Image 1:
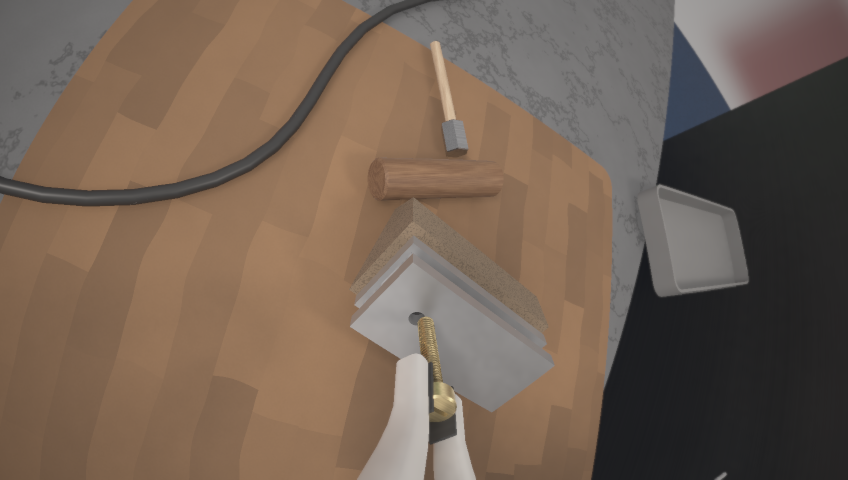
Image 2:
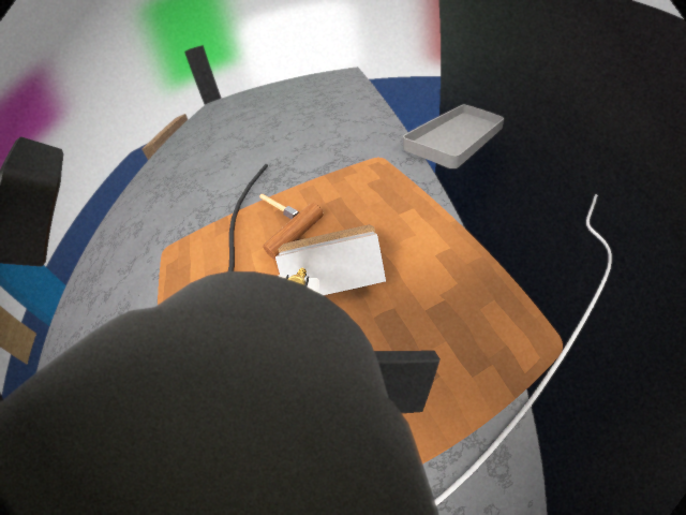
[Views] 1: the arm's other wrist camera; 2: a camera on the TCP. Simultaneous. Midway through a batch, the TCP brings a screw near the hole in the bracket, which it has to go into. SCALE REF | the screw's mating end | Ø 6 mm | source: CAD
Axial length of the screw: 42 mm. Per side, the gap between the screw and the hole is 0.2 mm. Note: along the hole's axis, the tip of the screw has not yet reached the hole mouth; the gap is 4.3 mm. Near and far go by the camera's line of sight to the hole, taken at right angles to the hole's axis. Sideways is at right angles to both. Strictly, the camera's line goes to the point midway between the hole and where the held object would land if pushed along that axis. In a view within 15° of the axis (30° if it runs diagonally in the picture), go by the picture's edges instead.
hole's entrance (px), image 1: (416, 318)
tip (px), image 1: (425, 322)
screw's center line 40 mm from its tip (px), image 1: (436, 404)
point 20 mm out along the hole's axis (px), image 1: (416, 355)
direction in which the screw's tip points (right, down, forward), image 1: [-0.07, -0.42, 0.90]
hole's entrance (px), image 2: (302, 274)
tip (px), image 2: (302, 271)
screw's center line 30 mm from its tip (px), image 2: (297, 281)
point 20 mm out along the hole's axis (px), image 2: (299, 282)
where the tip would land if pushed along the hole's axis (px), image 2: (303, 270)
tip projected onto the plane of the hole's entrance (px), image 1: (425, 315)
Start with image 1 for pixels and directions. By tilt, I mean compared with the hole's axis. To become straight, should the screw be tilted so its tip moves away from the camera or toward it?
It should be tilted so its tip moves toward the camera.
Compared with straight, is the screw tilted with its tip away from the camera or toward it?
It's tilted with its tip away from the camera.
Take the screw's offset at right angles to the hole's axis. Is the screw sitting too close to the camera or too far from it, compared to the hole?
Too close
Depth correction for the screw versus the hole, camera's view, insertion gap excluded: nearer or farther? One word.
farther
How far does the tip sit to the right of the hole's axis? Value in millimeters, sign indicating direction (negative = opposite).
3.1
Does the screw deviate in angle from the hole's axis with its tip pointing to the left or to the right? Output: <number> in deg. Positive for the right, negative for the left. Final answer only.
-3
